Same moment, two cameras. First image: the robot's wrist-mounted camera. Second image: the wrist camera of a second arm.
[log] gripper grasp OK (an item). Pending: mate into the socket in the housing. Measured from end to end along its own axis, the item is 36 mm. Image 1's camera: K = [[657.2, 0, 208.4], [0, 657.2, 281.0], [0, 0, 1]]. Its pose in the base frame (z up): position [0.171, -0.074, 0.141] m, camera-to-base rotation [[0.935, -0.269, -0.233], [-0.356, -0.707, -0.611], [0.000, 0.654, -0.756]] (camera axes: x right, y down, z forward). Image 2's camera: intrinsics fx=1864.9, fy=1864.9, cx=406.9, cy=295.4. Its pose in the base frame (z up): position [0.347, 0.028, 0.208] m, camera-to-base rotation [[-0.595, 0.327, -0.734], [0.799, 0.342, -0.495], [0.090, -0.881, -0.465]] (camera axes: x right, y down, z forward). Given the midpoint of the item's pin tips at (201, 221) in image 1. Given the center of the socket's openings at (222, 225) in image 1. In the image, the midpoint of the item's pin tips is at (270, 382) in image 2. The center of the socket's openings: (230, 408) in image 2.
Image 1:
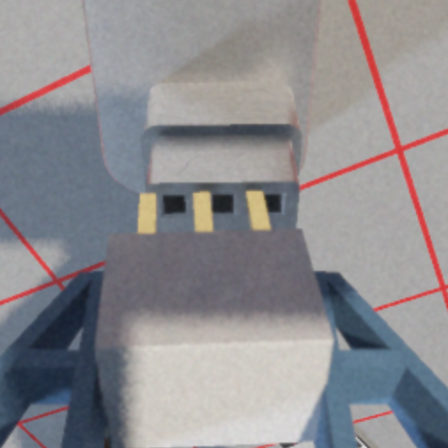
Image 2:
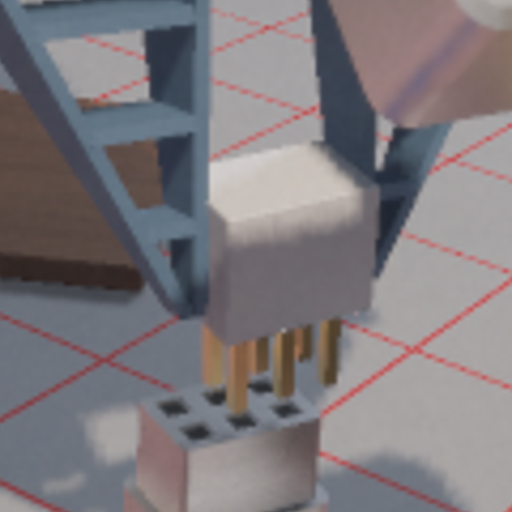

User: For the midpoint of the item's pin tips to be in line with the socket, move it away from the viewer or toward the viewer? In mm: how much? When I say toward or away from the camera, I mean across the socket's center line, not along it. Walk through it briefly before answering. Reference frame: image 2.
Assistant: Image 2: tip at (270, 382), socket at (230, 408)
Image 1: tip at (201, 221), socket at (222, 225)
Let g be the gap along the axis, d the offset away from image 2's camera, and s the offset to the right in image 2
s ≈ 6.0 mm
In image 2 it looks 4.4 mm out along the axis: 0.85 g + 0.52 d - 0.01 s = 4.4
In image 1 it looks -3.2 mm across the axis (right is positive): -0.53 d - 0.85 s = -3.2
Solving: g = 7.4 mm, d = -3.6 mm
=> Away, 3.6 mm

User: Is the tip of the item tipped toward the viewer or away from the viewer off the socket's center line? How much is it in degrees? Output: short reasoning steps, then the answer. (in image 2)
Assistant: Tip at (270, 382)
30 mm back along its center line: (276, 215)
If it were straight, that would be at (281, 210)
The difference has a component of 5.0 px toward the viewer
At about 2.88 px/mm, that's 5.0 / 2.88 = 1.7 mm
Its tail end leans asin(1.7 / 30) = 3° that way, so its tip points away from the viewer
=> Away, 3°

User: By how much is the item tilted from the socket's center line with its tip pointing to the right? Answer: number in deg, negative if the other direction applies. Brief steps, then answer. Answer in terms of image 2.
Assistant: Tip at (270, 382)
30 mm back along its center line: (276, 215)
If it were straight, that would be at (281, 210)
The difference has a component of 4.9 px to the left
At about 6.7 px/mm, that's 4.9 / 6.7 = 0.7 mm
Its tail end leans asin(0.7 / 30) = 1° that way, so its tip points to the right
=> 1

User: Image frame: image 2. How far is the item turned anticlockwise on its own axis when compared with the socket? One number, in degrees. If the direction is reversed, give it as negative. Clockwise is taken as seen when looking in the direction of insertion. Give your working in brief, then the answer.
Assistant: Across its tip, its midline runs from (218, 396) to (321, 367)
Matched to the socket, that would run from (218, 397) to (320, 367)
So it's rolled about 1° clockwise
=> -1
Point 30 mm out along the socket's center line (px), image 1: (226, 356)
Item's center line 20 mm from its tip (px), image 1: (207, 305)
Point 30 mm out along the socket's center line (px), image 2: (239, 241)
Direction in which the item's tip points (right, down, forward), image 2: [-0.07, 0.85, 0.52]
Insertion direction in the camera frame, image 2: [-0.09, 0.88, 0.46]
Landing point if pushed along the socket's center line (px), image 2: (267, 421)
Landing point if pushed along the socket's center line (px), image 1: (202, 195)

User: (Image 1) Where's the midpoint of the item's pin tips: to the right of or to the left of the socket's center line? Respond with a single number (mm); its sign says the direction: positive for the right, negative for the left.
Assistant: -3.4

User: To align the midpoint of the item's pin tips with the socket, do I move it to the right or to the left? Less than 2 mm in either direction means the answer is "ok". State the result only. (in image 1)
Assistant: Right

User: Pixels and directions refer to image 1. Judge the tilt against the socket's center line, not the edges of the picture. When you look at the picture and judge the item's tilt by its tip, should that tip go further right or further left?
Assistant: The tip should go further right.

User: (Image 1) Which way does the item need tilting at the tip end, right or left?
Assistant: Right

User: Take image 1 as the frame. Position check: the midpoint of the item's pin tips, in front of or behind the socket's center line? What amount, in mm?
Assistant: In front, 6.1 mm

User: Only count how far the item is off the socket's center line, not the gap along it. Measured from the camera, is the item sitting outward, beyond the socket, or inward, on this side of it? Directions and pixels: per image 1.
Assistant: Inward
